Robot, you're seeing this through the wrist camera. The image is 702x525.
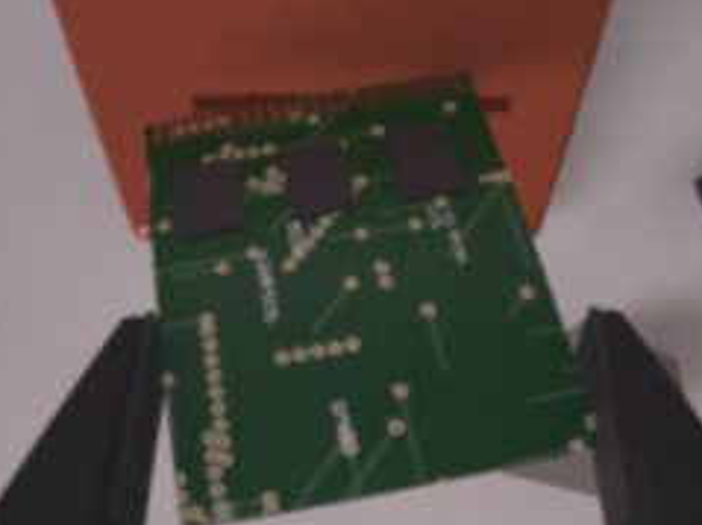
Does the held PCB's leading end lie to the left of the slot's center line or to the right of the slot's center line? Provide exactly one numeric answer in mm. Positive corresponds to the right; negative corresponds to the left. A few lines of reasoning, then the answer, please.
Leading end at (307, 98), slot at (354, 103)
Gap along the axis ≈ 4.6 mm
Pushed straight in, it lands at (308, 76)
Its miss has a component of 45.9 px to the left
Scale that way ≈ 6.85 px/mm
Offset = 45.9 / 6.85 = 6.7 mm
Answer: -6.7
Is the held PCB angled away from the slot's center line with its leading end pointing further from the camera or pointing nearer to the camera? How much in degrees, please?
1° nearer
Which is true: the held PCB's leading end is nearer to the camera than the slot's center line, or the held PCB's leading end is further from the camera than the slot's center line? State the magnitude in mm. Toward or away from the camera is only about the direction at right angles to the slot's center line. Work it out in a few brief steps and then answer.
Leading end at (307, 98), slot at (354, 103)
Gap along the axis ≈ 4.6 mm
Pushed straight in, it lands at (308, 76)
Its miss has a component of 25.9 px nearer to the camera
Scale that way ≈ 4.84 px/mm
Offset = 25.9 / 4.84 = 5.4 mm
Answer: 5.4 mm nearer
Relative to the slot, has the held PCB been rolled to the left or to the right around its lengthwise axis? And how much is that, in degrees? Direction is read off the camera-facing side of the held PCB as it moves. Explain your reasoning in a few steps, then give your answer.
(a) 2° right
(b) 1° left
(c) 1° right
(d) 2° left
Across its leading end, its midline runs from (148, 128) to (464, 75)
Matched to the slot, that would run from (146, 124) to (464, 79)
So it's rolled about 2° to the left
Answer: d
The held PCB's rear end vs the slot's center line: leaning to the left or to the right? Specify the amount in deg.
11° right
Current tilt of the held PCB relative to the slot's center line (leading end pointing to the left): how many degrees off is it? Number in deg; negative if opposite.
11
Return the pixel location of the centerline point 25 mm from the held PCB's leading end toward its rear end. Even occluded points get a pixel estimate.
(340, 240)
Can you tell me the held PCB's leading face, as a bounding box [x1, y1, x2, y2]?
[146, 71, 465, 131]
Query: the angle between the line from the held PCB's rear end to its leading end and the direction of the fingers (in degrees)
15
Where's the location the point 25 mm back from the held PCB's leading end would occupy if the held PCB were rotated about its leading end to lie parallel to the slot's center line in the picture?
(301, 241)
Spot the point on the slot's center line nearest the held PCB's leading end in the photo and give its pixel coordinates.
(354, 125)
